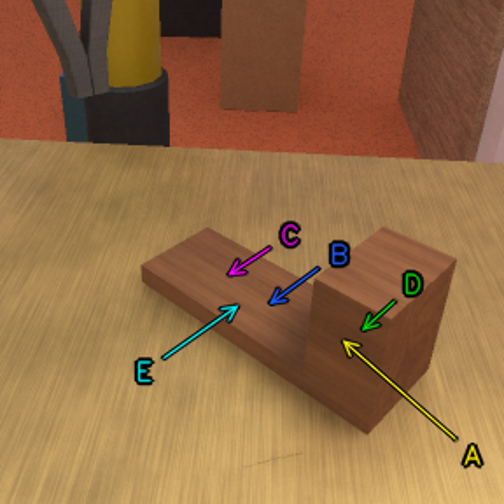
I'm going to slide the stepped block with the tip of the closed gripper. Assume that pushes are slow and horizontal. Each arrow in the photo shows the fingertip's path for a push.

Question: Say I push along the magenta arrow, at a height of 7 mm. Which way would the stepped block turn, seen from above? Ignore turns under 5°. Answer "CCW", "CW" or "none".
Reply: CCW
